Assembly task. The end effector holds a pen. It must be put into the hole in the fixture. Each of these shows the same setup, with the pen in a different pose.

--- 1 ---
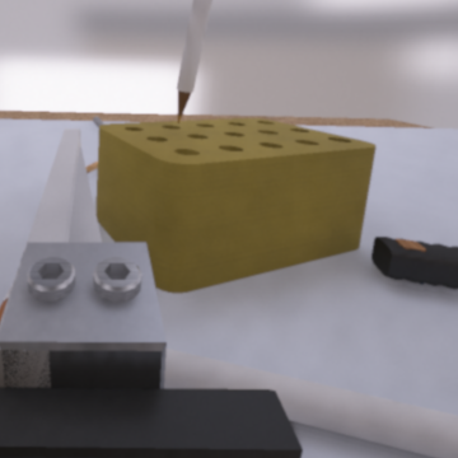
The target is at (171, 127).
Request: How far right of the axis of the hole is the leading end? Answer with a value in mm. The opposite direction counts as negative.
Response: 3.4
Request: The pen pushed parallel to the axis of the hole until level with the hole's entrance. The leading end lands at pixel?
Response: (177, 128)

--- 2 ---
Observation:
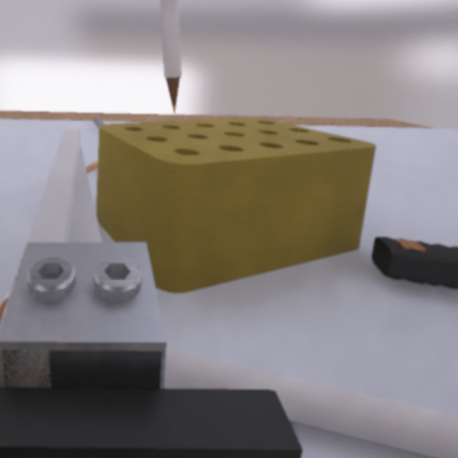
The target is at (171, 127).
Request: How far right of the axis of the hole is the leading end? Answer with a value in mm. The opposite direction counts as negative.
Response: 1.1
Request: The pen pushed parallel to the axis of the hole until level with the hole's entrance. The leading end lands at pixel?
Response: (173, 130)

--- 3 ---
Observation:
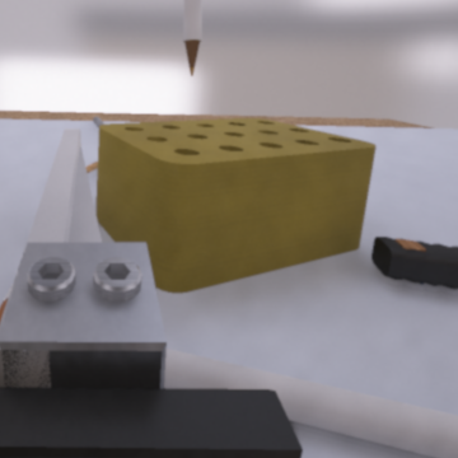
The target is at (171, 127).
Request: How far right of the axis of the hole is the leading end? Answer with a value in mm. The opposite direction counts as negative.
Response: 8.4
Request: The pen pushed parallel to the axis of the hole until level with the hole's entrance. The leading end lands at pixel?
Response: (187, 129)

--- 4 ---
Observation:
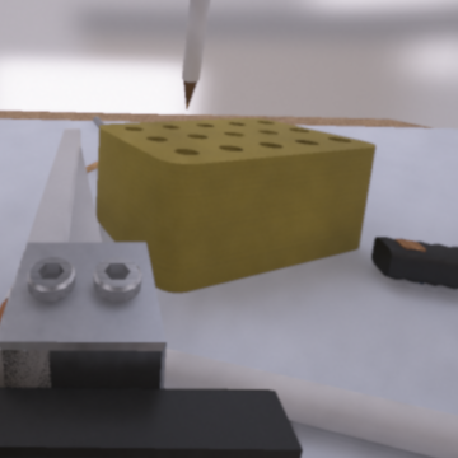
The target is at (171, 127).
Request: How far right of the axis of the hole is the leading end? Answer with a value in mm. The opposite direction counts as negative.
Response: 7.3
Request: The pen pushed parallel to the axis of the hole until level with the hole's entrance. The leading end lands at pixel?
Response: (185, 128)
